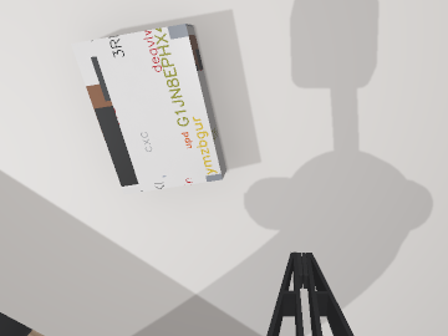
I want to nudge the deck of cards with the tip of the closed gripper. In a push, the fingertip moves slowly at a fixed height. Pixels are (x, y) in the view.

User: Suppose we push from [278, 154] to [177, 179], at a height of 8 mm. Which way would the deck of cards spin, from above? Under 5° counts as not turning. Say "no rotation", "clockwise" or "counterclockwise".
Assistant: clockwise

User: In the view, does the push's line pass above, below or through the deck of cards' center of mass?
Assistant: Below it

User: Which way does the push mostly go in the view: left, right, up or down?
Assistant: left
